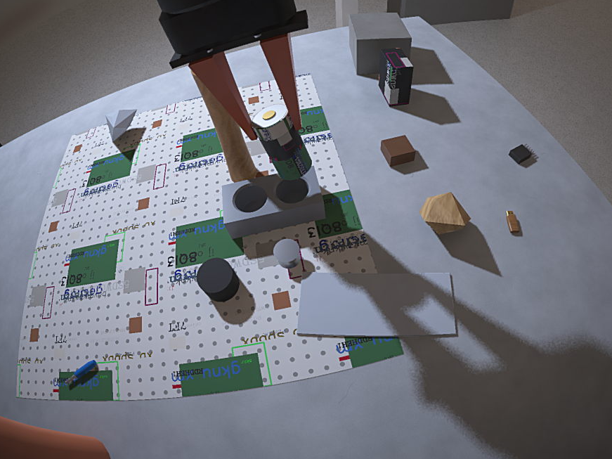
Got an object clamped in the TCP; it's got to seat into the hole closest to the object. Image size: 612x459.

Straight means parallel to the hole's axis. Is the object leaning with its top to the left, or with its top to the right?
Top to the left
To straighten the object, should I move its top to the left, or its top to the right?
Top to the right
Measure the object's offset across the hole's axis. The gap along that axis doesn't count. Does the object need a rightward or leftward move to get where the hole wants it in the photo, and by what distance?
Leftward, 7 mm
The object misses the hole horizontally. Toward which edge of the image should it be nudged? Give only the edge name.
left
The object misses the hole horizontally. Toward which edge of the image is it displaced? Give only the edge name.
right
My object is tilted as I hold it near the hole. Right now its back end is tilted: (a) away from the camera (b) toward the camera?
a
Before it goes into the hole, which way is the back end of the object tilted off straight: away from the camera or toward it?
The back end is tilted 7° away from the camera.
